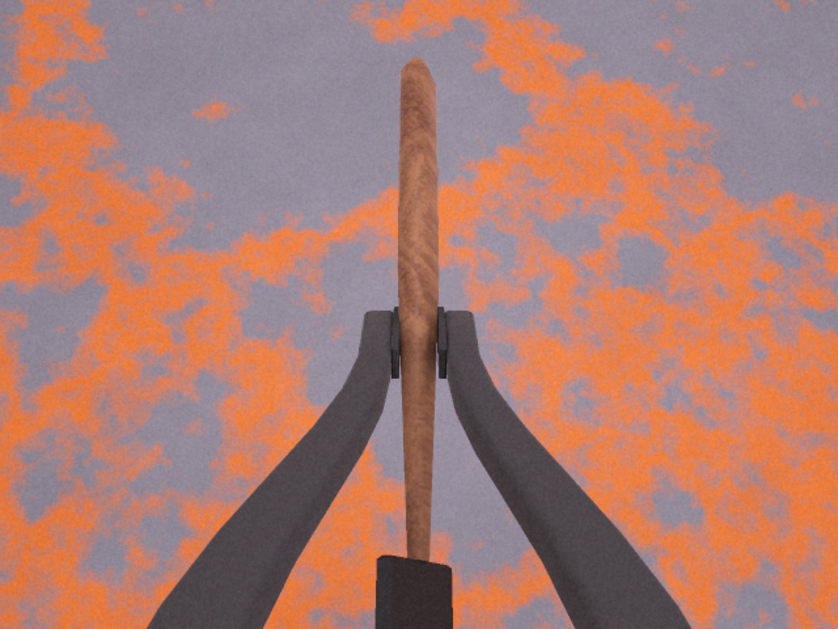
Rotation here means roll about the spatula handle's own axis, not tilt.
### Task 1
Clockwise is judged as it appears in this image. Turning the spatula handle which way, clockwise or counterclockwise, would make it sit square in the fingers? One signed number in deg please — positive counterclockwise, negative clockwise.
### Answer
-20
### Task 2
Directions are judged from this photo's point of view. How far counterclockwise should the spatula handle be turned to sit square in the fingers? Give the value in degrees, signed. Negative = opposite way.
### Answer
-20
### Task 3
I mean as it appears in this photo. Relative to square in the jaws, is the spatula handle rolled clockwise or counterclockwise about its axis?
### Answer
counterclockwise
